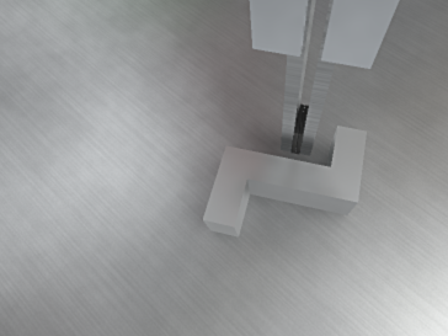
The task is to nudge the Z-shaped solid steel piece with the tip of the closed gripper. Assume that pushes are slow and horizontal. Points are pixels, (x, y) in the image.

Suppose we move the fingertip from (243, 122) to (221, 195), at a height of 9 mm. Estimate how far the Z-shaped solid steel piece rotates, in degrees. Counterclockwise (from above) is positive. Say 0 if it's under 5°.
33
